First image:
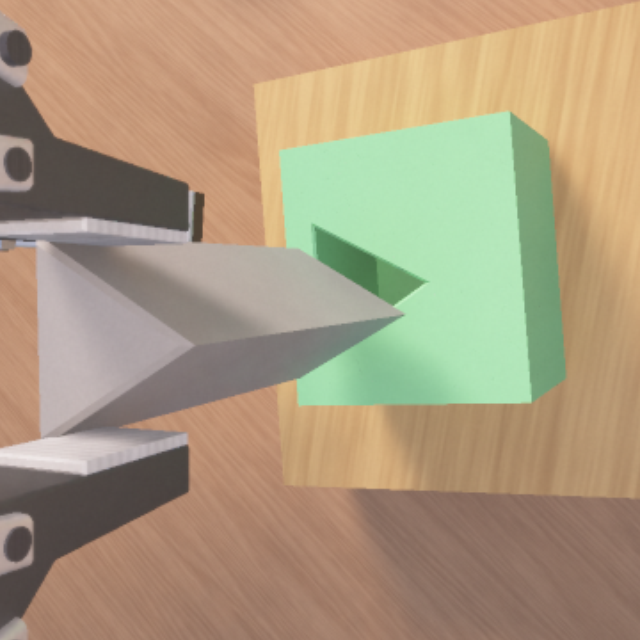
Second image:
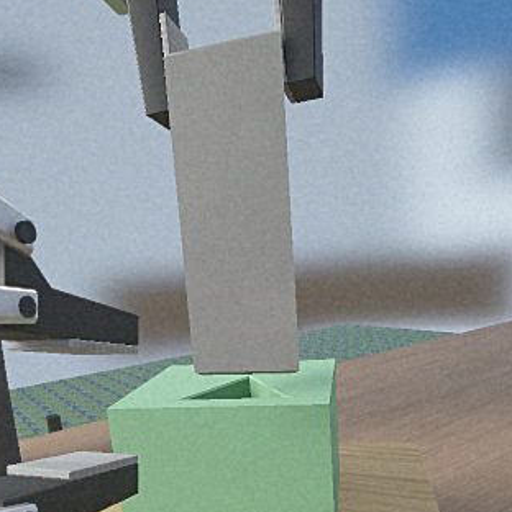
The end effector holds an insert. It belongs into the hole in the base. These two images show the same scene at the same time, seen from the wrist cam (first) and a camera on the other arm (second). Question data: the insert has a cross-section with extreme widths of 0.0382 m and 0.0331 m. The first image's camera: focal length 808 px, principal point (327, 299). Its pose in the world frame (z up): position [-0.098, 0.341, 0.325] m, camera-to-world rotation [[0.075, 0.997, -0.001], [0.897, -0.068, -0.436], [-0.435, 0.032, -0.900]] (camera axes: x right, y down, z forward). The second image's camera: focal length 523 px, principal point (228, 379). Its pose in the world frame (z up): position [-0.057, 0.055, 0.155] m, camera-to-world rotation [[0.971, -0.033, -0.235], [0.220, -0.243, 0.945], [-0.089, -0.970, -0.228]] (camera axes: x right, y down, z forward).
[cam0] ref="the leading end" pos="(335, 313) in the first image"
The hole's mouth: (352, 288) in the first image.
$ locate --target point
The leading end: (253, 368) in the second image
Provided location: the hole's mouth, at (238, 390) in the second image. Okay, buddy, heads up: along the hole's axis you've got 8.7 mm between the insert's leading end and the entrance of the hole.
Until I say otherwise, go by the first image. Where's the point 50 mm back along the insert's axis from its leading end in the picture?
(248, 323)
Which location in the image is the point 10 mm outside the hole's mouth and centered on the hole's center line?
(338, 289)
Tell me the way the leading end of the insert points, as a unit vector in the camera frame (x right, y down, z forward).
[0.42, -0.03, 0.91]
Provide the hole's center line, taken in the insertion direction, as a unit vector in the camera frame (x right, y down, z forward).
[0.43, -0.03, 0.90]
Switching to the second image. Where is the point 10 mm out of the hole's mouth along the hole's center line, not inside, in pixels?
(236, 364)
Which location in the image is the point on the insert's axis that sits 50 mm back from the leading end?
(243, 229)
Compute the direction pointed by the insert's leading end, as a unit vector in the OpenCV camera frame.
[0.08, 0.97, 0.21]
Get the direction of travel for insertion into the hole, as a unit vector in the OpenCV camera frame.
[0.09, 0.97, 0.23]
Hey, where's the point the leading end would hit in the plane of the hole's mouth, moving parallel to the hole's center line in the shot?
(255, 391)
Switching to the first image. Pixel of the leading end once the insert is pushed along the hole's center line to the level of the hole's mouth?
(347, 312)
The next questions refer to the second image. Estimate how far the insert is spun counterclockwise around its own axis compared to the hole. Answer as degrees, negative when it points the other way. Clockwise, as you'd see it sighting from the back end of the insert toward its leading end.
-4
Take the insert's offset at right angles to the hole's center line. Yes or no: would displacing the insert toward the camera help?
No
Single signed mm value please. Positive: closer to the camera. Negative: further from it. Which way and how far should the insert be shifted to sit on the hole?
-3.5
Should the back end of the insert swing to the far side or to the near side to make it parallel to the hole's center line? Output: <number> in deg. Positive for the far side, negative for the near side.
-1
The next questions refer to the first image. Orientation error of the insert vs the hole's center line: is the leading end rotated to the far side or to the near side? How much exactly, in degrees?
Far side, 1 deg
